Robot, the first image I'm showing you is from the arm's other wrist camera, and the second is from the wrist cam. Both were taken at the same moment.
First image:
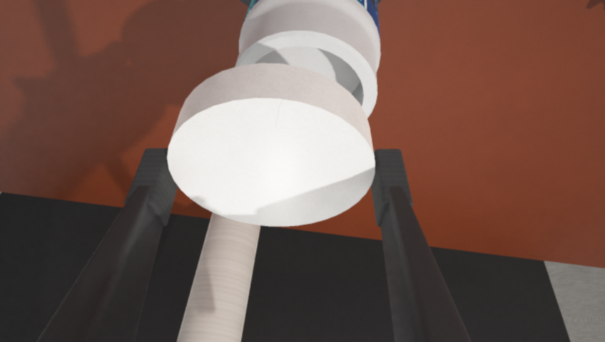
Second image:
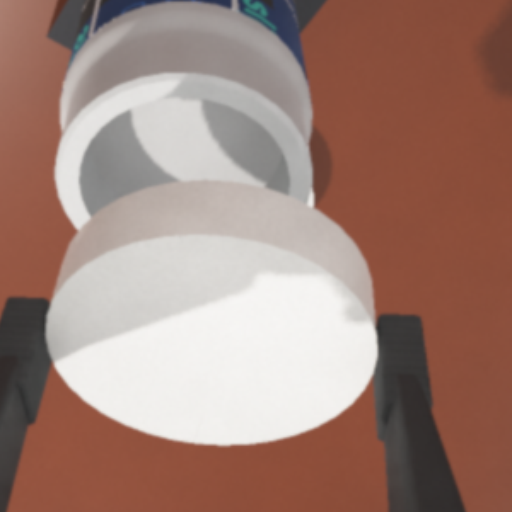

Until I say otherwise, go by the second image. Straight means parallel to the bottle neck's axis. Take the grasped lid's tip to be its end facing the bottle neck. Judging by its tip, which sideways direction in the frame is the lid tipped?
Right

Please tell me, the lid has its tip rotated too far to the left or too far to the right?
Too far to the right.

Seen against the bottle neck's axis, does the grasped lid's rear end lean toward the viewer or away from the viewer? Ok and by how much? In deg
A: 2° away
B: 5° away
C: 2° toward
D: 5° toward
A

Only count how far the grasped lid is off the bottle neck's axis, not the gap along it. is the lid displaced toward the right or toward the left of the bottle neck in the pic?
toward the right

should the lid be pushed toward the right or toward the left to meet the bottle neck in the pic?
toward the left

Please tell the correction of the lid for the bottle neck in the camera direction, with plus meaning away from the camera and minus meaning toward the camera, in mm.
-5 mm

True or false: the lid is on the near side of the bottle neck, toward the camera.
False
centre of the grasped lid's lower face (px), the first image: (275, 142)
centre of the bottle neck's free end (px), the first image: (303, 97)
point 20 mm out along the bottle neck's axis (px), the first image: (298, 139)
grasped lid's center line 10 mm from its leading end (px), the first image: (273, 167)
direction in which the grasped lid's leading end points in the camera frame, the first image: [0.00, -0.78, 0.63]
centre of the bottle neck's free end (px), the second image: (185, 187)
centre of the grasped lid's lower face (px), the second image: (217, 297)
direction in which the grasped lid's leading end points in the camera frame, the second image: [0.04, -0.69, 0.72]
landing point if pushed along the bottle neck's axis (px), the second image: (216, 207)
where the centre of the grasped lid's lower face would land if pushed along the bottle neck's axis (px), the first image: (285, 85)

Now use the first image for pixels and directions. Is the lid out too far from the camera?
No
